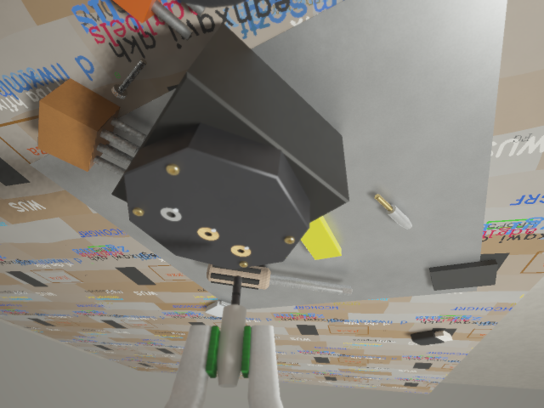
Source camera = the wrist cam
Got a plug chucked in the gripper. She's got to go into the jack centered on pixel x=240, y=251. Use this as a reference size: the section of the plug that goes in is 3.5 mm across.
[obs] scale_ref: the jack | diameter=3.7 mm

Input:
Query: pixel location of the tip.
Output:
(238, 276)
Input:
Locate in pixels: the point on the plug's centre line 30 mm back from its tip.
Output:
(230, 354)
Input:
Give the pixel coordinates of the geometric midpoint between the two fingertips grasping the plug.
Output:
(232, 329)
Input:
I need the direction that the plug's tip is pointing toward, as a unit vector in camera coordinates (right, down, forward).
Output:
[0.00, -0.73, 0.69]
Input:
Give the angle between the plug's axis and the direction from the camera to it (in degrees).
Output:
62°
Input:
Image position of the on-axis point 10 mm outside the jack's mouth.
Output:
(237, 269)
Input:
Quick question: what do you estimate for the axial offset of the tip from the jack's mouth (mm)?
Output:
16.7 mm
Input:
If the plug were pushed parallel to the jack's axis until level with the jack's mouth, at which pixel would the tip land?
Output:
(244, 244)
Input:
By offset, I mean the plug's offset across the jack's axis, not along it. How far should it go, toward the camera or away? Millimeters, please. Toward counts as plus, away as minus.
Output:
-7.0 mm
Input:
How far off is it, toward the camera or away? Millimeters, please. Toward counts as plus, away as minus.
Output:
+7.0 mm
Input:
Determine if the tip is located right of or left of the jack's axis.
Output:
right
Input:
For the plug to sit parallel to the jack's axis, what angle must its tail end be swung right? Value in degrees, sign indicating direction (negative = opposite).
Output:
-6
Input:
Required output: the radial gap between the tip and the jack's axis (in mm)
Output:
7.1 mm
